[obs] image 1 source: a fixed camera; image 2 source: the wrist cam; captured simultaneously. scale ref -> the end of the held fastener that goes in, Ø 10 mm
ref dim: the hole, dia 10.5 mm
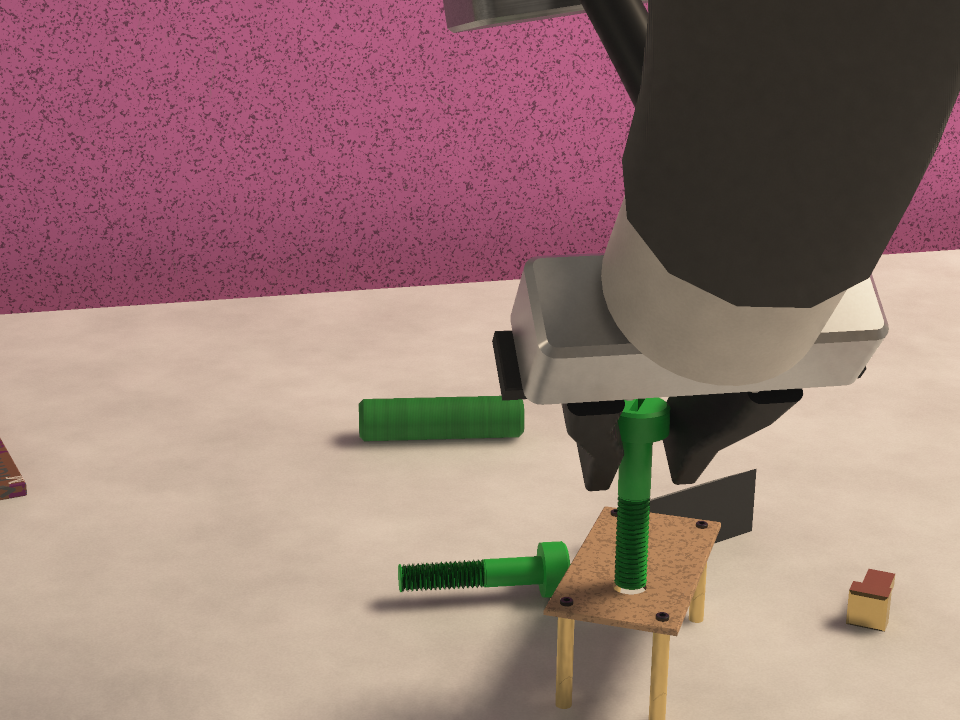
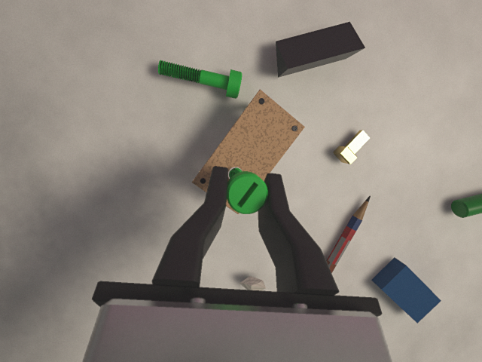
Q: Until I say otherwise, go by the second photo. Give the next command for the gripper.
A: It's lined up and straight, so push it straight in.

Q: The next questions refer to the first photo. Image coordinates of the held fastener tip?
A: (630, 582)

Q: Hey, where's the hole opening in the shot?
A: (629, 586)

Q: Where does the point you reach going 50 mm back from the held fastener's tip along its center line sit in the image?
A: (636, 429)

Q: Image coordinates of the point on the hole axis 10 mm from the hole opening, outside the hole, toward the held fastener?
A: (630, 556)

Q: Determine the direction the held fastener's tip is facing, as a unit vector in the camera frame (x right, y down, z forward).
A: [-0.01, 0.95, 0.32]

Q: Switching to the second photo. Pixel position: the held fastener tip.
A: (236, 174)

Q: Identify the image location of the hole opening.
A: (235, 174)

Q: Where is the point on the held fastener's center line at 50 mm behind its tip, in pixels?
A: (245, 190)

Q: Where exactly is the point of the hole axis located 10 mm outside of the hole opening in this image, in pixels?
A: (236, 176)

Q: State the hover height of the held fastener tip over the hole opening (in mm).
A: 1 mm

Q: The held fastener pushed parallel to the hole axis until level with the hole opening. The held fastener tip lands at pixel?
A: (235, 174)

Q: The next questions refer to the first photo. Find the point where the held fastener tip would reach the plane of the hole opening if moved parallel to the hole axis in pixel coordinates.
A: (630, 586)
